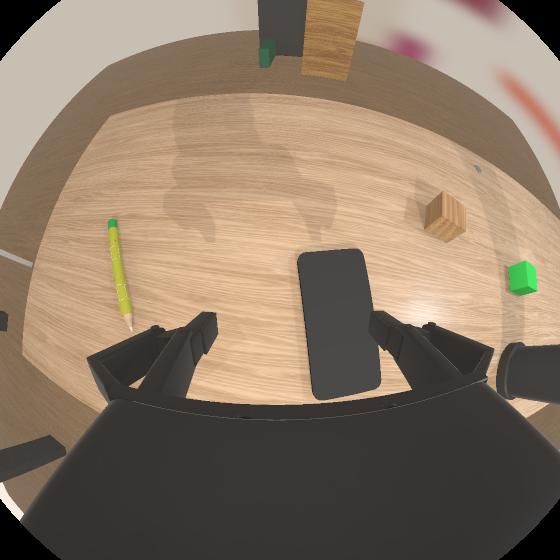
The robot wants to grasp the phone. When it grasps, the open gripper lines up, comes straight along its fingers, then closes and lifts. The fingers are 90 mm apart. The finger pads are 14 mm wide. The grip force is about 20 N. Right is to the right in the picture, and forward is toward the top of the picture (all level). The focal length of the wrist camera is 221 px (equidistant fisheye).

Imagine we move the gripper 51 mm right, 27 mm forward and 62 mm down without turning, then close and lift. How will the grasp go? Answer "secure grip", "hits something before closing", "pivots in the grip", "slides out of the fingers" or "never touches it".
never touches it

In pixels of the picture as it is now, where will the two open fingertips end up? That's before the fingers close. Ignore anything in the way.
(295, 294) and (389, 293)

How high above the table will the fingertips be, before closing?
22 mm

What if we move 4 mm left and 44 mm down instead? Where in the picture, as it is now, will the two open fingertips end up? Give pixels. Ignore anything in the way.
(227, 325) and (342, 324)

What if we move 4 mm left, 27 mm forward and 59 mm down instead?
(231, 293) and (335, 293)

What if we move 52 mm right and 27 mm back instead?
(307, 371) and (434, 356)

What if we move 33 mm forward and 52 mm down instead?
(235, 286) and (342, 285)
